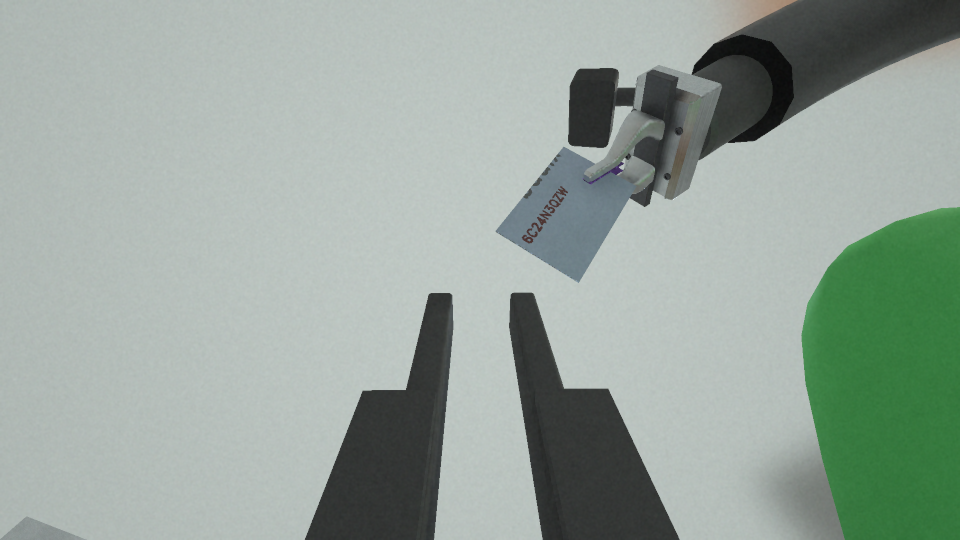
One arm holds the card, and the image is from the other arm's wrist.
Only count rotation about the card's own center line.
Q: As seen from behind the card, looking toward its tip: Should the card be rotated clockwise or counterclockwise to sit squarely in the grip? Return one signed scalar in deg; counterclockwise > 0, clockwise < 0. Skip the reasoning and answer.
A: -20
